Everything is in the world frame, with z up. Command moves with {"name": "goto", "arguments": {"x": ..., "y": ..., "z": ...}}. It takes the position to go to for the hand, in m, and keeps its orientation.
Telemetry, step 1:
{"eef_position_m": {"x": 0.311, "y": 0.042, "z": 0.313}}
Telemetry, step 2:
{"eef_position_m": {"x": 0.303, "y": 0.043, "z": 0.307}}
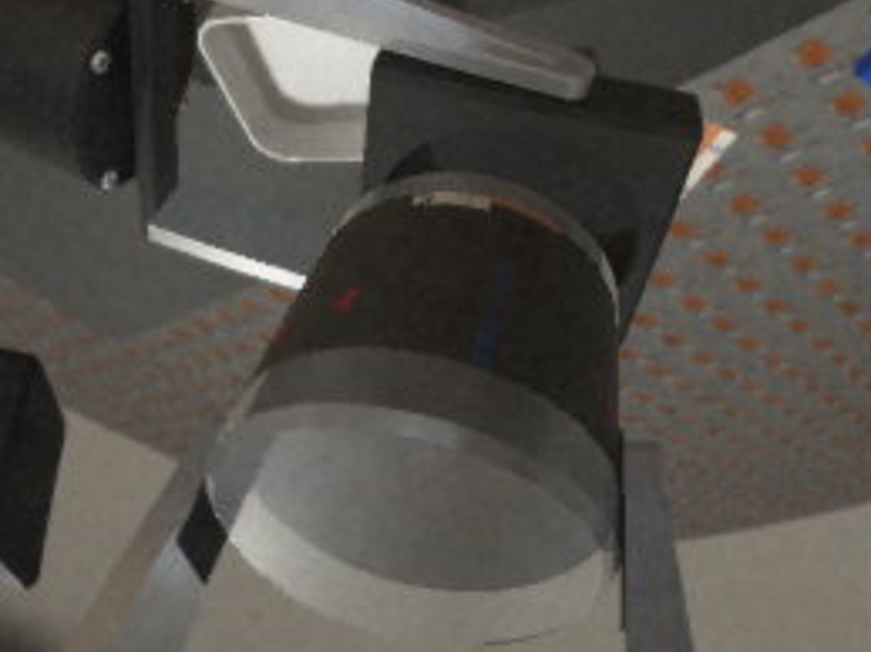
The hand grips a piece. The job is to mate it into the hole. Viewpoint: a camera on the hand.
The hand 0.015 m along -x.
{"name": "goto", "arguments": {"x": 0.288, "y": 0.043, "z": 0.307}}
